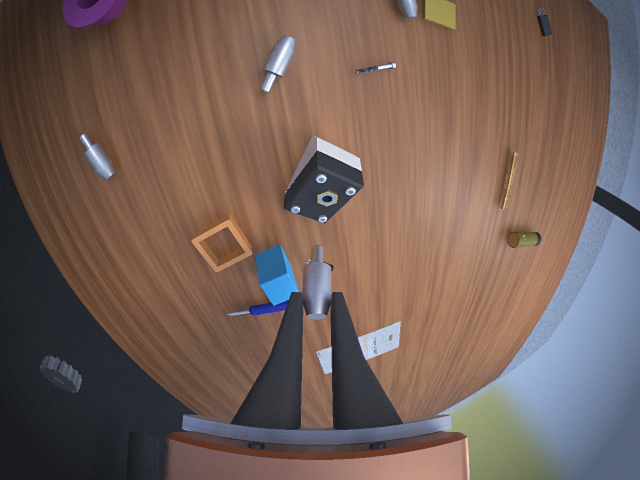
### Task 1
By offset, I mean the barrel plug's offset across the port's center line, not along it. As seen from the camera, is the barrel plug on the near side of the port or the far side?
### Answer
near
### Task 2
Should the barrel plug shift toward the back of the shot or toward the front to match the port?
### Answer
Toward the back
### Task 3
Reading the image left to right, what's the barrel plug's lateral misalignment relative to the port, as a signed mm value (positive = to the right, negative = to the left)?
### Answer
-5.4 mm
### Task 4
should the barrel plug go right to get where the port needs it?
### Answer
yes
